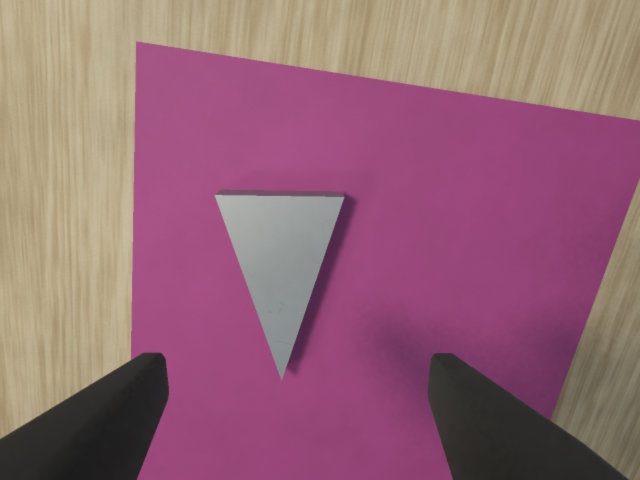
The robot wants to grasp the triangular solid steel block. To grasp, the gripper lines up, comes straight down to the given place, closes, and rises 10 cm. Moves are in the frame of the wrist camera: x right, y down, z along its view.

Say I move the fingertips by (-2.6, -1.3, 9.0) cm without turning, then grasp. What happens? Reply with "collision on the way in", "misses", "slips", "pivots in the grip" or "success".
misses

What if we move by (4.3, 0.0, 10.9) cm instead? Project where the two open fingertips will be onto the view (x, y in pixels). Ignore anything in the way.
(325, 309) and (458, 309)
